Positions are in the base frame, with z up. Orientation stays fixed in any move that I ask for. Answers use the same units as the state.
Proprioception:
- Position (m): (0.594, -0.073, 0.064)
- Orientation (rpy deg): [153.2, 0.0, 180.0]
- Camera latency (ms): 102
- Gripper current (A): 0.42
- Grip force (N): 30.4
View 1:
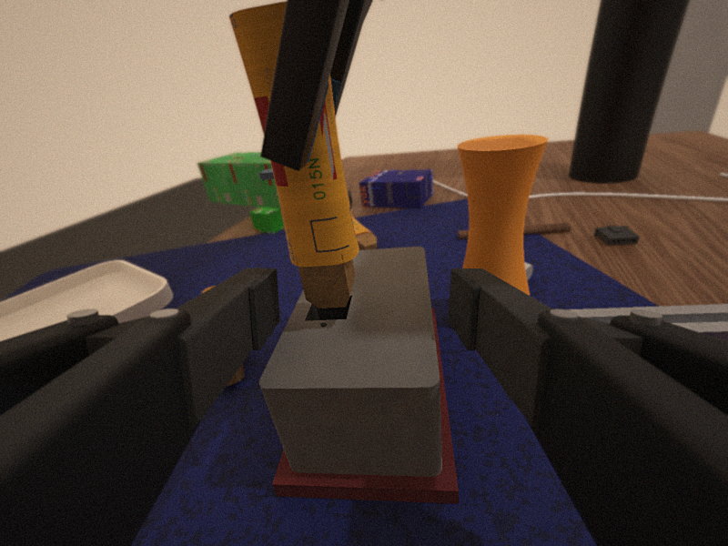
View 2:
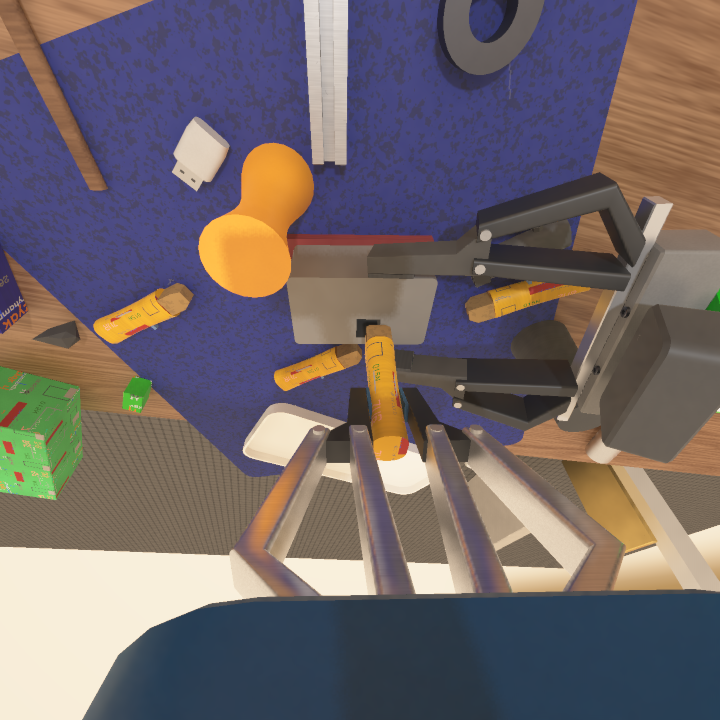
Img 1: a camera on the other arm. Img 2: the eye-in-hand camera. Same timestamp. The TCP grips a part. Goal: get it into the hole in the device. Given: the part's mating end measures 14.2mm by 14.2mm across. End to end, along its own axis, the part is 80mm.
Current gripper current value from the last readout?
0.42 A
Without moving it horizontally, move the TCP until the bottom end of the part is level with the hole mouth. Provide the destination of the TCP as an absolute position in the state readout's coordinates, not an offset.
(0.594, -0.073, 0.058)
